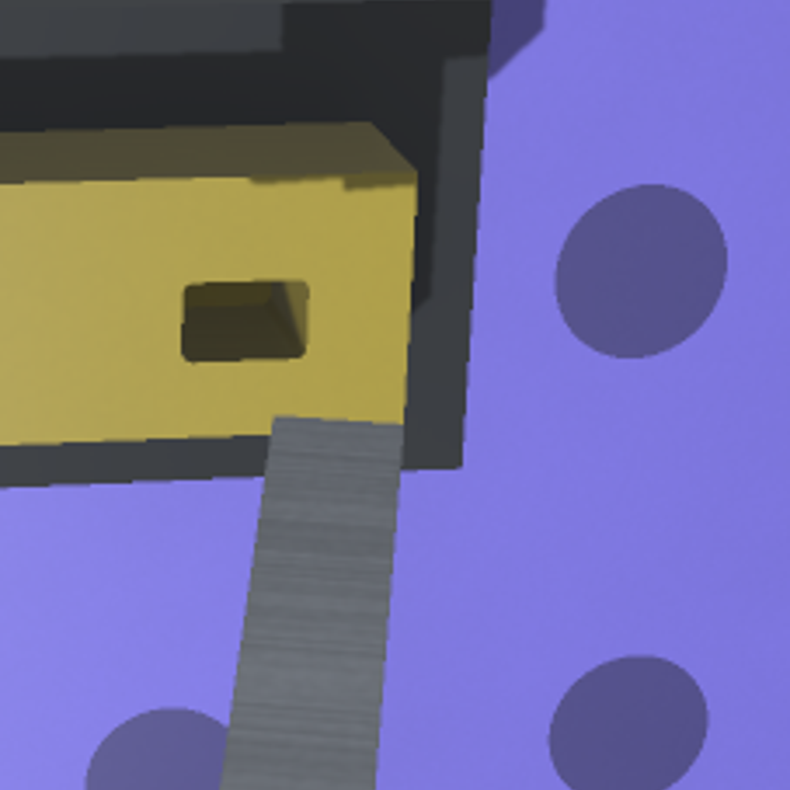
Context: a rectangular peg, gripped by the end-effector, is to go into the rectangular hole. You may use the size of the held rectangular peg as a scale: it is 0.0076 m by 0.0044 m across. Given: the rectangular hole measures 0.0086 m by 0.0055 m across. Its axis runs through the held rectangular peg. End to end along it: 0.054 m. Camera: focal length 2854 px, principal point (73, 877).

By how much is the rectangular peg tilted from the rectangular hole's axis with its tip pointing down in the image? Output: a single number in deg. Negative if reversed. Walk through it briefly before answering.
Tip at (336, 452)
20 mm back along its center line: (313, 658)
If it were straight, that would be at (415, 577)
The difference has a component of 85.3 px down in the image
At about 17.73 px/mm, that's 85.3 / 17.73 = 4.8 mm
Its tail end leans asin(4.8 / 20) = 14° that way, so its tip points up in the image
Answer: -14

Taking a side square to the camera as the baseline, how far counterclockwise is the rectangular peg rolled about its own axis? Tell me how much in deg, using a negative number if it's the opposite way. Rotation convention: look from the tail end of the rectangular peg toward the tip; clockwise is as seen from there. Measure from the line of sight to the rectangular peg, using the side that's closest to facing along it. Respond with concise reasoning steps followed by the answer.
Across its tip, its midline runs from (271, 447) to (401, 456)
Square to the camera, that would run from (271, 445) to (401, 458)
So it's rolled about 2° counterclockwise
Answer: 2

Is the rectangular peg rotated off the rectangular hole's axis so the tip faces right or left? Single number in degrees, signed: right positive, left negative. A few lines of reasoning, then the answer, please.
Tip at (336, 452)
20 mm back along its center line: (313, 658)
If it were straight, that would be at (415, 577)
The difference has a component of 92.8 px left
At about 18.72 px/mm, that's 92.8 / 18.72 = 5.0 mm
Its tail end leans asin(5.0 / 20) = 14° that way, so its tip points right
Answer: 14

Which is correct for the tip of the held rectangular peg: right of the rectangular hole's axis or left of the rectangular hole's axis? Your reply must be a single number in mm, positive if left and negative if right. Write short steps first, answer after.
Tip at (336, 452), rectangular hole at (245, 321)
Gap along the axis ≈ 29.5 mm
Pushed straight in, it lands at (246, 309)
Its miss has a component of 0.6 px right
Scale that way ≈ 14.64 px/mm
Offset = 0.6 / 14.64 = 0.0 mm
Answer: 0.0

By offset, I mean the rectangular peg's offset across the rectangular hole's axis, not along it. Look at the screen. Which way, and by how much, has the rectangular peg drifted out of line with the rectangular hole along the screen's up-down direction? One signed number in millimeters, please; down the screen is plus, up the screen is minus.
-0.8 mm

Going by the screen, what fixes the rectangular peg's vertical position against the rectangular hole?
Bring it lower
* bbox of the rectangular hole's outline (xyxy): [181, 279, 309, 363]
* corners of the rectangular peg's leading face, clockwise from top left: (273, 415), (404, 424), (398, 489), (269, 479)
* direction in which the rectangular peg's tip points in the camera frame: [0.13, -0.66, 0.74]
